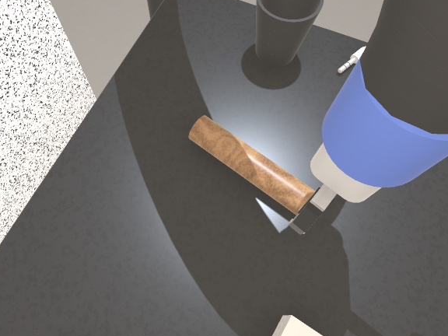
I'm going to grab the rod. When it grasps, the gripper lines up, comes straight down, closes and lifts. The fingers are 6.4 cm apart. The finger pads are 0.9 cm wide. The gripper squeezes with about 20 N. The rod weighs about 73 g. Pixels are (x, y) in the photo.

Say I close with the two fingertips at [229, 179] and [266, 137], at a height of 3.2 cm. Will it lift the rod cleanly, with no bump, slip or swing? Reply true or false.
false
